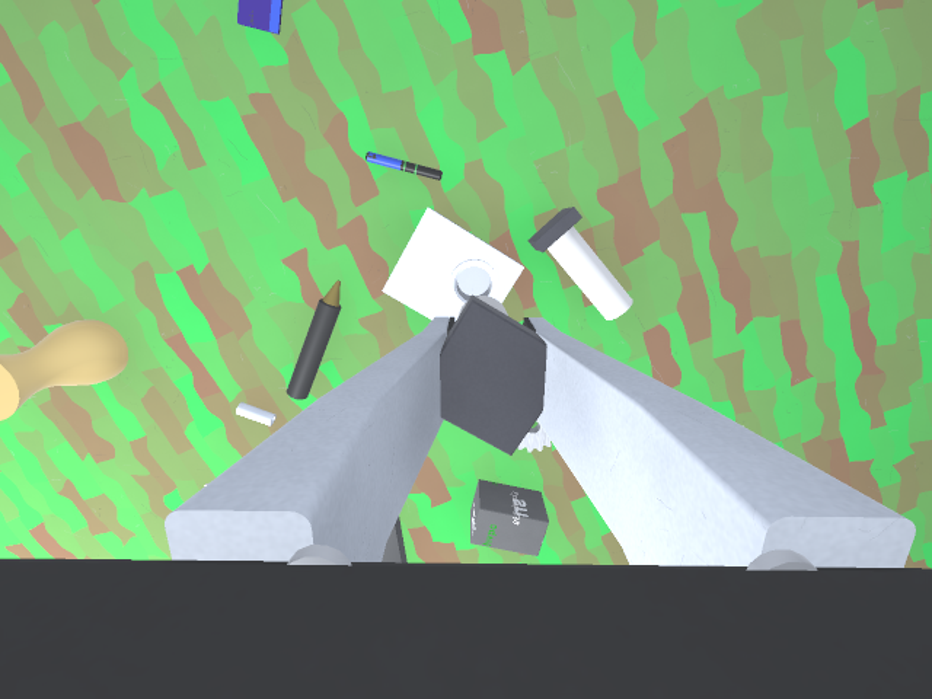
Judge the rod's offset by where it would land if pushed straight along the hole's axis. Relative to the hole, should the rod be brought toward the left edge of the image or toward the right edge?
It should be brought toward the left edge.
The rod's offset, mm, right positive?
2.5 mm
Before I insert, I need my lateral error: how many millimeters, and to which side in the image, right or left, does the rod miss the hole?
2.5 mm, right
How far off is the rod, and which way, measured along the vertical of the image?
3.9 mm toward the bottom
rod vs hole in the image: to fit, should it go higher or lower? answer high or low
high
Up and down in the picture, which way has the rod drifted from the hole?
Down
